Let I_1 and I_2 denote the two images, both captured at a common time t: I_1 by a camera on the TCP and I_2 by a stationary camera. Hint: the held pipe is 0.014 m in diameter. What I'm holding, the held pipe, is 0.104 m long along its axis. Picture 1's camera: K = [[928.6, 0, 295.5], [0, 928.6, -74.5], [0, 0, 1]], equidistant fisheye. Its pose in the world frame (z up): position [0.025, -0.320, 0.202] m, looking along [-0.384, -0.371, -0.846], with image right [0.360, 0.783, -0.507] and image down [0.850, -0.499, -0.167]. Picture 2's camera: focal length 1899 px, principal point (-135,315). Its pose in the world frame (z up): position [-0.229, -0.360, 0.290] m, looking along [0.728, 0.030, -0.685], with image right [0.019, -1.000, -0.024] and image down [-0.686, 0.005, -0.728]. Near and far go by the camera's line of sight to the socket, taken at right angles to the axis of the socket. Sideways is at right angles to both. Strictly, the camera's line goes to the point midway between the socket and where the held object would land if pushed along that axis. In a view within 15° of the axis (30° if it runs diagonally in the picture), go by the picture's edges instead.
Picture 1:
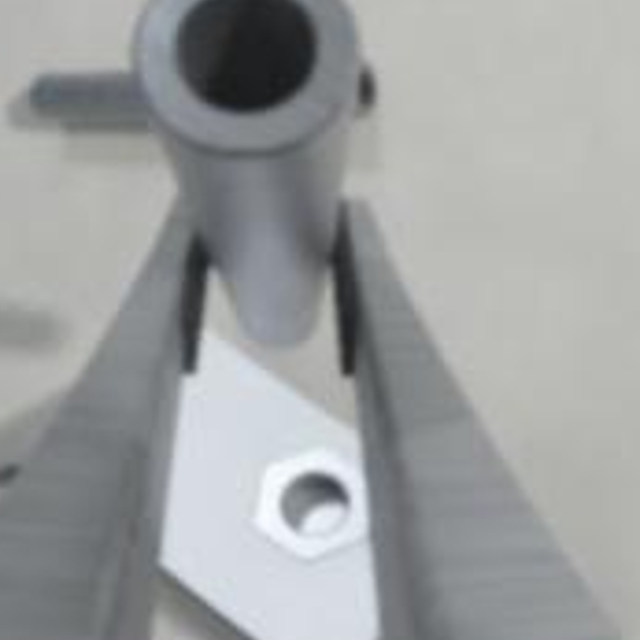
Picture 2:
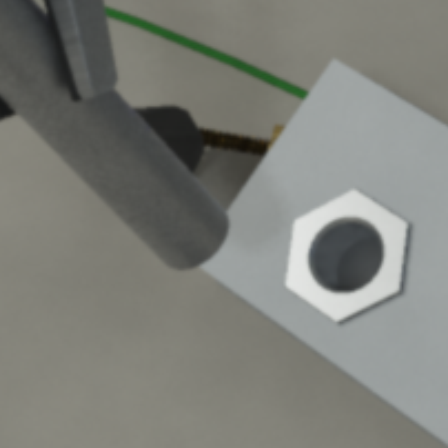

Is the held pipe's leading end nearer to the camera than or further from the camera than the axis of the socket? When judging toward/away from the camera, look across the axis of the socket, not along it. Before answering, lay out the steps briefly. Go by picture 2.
Picture 2: tip at (193,235), socket at (345,255)
Picture 1: tip at (279,309), socket at (314,503)
Let g be the gap along the axis, d the offset away from picture 2's camera, and s the offset downward in picture 2
s ≈ 11.8 mm
In picture 2 it looks 23.3 mm out along the axis: 0.43 g + 0.9 d - 0.03 s = 23.3
In picture 1 it looks 32.7 mm out along the axis: 0.26 g - 0.77 d + 0.59 s = 32.7
Solving: g = 73.2 mm, d = -8.7 mm
Final answer: Nearer
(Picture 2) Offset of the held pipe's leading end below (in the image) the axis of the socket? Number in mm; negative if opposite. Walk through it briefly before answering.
Tip at (193,235), socket at (345,255)
Gap along the axis ≈ 72.8 mm
Pushed straight in, it lands at (346,323)
Its miss has a component of 58.0 px toward the bottom of the picture
Scale that way ≈ 4.91 px/mm
Offset = 58.0 / 4.91 = 11.8 mm
Final answer: 11.8
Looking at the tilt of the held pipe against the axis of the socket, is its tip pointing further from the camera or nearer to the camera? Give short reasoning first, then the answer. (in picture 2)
If it were straight, the held pipe would be seen about 30° from end-on
It's seen about 45° from end-on
Its back end leans 45 - 30 = 15° further from the camera, so its tip points nearer to the camera
Final answer: Nearer
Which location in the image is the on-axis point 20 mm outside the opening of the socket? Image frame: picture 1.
(306,479)
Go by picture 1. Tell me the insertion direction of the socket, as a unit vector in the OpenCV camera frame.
[0.10, 0.77, 0.64]
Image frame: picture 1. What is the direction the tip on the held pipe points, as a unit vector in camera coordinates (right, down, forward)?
[0.00, 0.53, 0.85]
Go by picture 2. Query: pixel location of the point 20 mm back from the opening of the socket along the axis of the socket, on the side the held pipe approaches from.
(308,230)
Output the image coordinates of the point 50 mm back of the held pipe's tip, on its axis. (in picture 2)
(37,70)
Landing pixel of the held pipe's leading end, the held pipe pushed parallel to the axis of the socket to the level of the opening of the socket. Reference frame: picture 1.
(314,444)
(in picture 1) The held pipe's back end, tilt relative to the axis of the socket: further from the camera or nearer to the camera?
Nearer
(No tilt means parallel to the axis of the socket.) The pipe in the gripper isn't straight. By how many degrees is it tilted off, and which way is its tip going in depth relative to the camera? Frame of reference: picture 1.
19°, tip away from the camera
